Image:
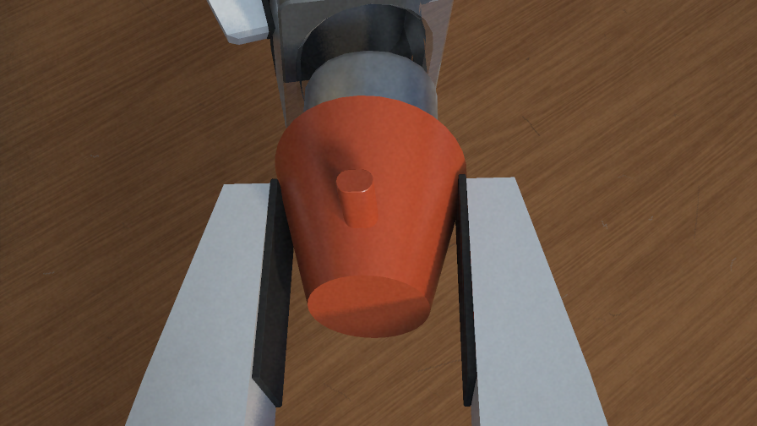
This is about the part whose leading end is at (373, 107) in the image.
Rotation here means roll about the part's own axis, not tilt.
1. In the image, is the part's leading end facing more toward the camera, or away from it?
Away
